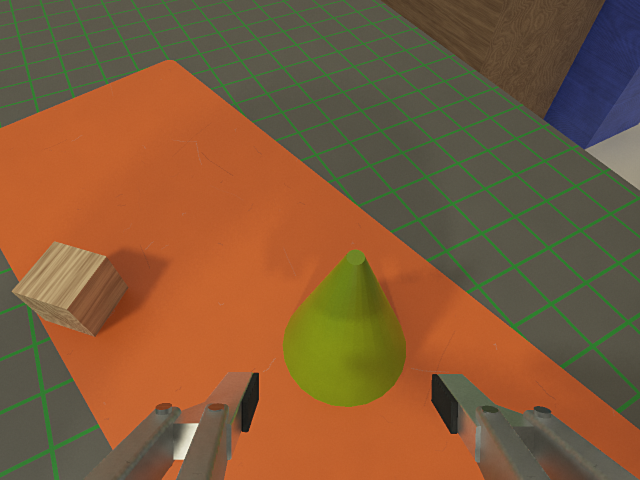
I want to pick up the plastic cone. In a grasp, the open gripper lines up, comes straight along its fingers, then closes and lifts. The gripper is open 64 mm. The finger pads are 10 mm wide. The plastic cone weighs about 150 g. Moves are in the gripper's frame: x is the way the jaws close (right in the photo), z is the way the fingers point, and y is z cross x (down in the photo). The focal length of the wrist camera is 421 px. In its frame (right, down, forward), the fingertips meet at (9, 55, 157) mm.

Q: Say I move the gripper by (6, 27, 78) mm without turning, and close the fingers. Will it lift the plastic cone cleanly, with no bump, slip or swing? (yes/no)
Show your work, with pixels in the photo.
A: Open fingertips: (289, 377) and (403, 378)
Their height above the table: 16 mm
Way in: clear.
The fingers overlap it by 9 mm from their tips.
They meet a corner or a slope.
That's too steep for friction to hold.
Answer: no
